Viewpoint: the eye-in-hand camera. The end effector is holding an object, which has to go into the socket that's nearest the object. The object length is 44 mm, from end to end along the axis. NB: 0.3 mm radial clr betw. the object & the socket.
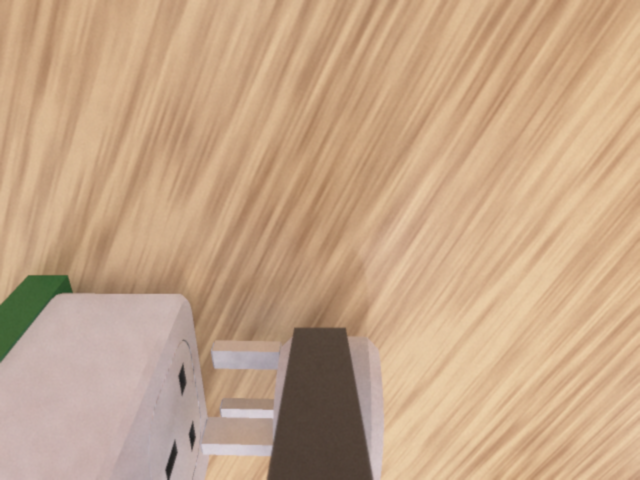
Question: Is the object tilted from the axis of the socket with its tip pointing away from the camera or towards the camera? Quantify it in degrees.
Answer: 1° away
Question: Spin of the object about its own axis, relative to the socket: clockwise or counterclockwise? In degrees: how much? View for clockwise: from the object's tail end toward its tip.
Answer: 2° counterclockwise
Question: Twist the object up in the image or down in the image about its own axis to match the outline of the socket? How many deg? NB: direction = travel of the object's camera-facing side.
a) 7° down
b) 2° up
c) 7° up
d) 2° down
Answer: b
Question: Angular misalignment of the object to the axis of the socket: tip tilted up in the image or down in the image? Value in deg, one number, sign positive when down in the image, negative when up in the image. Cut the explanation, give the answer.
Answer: -1
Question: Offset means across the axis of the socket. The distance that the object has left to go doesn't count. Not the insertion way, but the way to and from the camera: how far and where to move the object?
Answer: 3 mm farther from the camera
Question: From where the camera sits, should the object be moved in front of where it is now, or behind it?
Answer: behind
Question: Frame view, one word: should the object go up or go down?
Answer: down
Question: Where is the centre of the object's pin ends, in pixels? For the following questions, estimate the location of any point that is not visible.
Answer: (210, 411)
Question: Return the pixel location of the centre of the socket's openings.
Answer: (179, 436)
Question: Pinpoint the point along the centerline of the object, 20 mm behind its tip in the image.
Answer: (286, 412)
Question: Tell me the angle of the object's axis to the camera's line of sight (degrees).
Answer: 77
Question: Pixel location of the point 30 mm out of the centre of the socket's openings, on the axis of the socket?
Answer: (292, 437)
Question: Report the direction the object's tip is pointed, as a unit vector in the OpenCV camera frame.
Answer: [-1.00, -0.01, 0.03]
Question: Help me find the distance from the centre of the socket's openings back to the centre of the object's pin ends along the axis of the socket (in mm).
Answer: 8
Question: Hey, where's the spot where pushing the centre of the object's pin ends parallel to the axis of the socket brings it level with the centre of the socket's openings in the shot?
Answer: (178, 410)
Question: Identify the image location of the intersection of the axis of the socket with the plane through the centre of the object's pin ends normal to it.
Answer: (211, 436)
